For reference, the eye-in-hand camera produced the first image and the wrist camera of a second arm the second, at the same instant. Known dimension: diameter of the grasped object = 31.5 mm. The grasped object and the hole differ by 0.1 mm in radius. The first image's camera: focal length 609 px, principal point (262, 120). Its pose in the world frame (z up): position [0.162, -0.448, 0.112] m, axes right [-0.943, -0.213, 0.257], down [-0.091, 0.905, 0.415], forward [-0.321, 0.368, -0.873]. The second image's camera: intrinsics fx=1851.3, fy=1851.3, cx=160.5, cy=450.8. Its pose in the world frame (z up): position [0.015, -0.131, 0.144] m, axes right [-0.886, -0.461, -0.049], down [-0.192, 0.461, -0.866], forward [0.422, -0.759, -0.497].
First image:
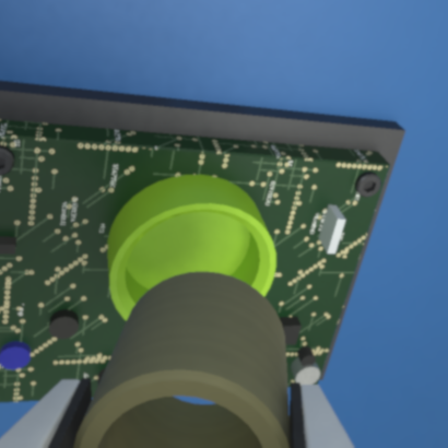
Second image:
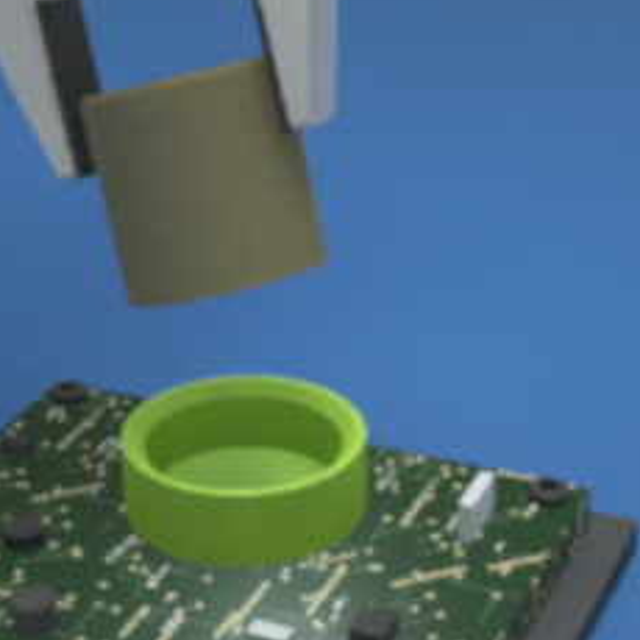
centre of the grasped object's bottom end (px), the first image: (204, 347)
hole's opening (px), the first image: (195, 275)
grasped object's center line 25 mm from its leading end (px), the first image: (187, 439)
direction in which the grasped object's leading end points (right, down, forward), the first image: [0.01, -0.20, 0.98]
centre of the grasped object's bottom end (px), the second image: (227, 281)
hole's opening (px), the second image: (242, 432)
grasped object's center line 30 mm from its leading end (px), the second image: (182, 87)
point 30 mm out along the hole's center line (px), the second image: (237, 258)
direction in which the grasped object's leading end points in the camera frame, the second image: [0.23, 0.95, 0.20]
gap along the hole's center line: 24.7 mm
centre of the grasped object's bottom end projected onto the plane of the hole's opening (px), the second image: (232, 422)
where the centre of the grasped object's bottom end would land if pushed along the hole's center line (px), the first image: (185, 267)
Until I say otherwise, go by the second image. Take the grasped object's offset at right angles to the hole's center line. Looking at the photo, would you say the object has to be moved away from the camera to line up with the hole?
No
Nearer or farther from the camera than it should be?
farther
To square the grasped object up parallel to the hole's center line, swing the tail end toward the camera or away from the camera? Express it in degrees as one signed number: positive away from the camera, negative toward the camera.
-17.7
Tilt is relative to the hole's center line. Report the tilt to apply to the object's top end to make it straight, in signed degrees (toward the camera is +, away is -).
+17.7°
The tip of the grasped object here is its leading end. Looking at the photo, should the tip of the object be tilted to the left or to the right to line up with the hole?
To the left.
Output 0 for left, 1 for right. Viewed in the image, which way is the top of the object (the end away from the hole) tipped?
0
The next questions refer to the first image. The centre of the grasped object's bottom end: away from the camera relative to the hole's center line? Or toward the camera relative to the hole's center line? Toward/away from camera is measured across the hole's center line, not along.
toward
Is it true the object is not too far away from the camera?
Yes
